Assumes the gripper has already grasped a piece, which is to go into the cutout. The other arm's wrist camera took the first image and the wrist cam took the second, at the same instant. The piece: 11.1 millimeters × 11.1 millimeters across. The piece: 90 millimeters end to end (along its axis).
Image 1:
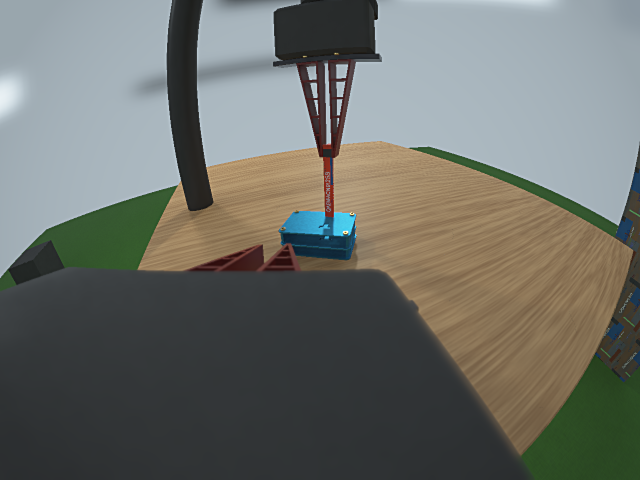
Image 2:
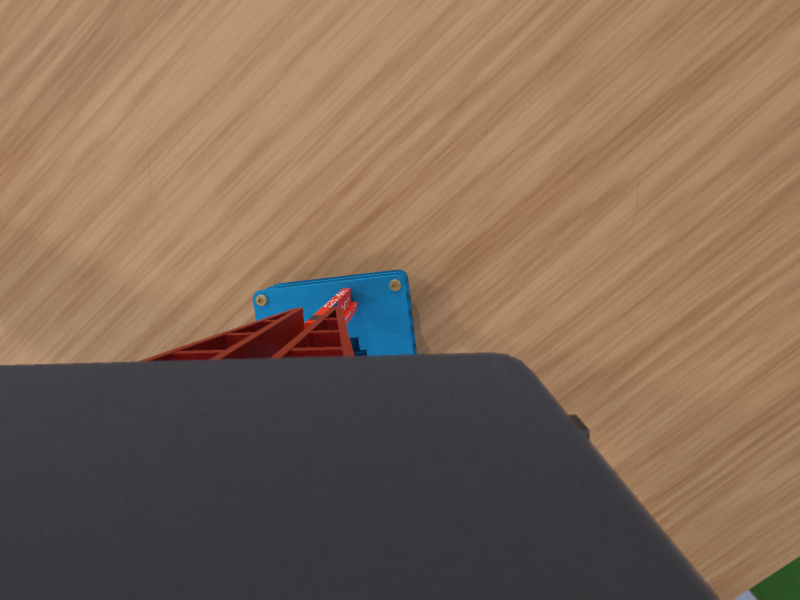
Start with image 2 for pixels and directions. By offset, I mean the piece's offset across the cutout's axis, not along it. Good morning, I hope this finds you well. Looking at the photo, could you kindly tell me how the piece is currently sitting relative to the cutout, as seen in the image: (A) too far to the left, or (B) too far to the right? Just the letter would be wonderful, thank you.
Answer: A

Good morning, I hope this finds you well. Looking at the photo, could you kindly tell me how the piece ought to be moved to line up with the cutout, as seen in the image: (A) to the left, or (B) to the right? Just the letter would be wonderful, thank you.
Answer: B

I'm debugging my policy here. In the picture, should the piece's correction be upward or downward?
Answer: Downward

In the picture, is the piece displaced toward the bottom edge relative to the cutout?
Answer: No

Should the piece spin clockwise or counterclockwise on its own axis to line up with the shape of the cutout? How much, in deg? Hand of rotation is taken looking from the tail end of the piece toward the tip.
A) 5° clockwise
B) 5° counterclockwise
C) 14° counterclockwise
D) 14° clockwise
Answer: B
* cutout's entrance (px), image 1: (325, 225)
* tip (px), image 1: (330, 215)
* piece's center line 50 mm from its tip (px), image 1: (329, 177)
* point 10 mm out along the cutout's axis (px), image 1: (325, 217)
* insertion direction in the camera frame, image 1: [0.06, 0.86, 0.50]
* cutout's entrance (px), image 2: (354, 349)
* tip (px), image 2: (347, 298)
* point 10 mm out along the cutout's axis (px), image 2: (351, 354)
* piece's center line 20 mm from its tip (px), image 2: (341, 304)
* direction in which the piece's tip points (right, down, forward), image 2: [0.03, -0.16, 0.99]
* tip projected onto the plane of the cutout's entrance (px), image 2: (347, 298)
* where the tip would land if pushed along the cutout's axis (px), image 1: (330, 215)
